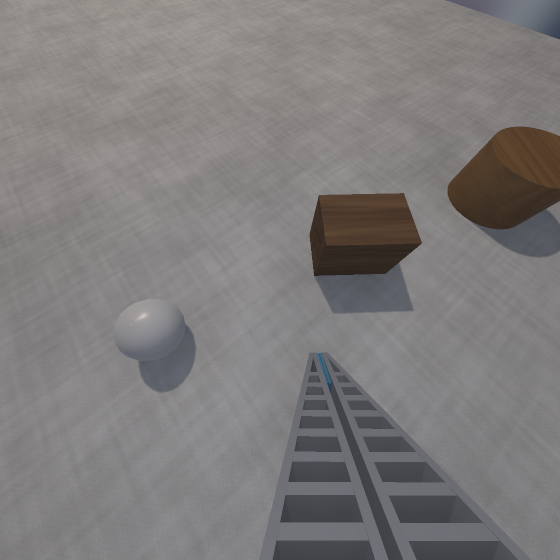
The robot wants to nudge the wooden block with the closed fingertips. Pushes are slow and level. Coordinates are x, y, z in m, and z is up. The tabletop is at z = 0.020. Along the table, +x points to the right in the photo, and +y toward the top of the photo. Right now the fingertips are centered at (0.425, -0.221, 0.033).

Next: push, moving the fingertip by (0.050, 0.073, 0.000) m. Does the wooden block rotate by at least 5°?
Yes

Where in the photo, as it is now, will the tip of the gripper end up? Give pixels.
(378, 252)

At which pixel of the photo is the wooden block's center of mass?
(355, 237)

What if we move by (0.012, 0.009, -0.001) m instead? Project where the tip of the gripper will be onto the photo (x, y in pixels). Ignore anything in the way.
(336, 344)

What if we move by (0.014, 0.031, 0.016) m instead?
(342, 302)
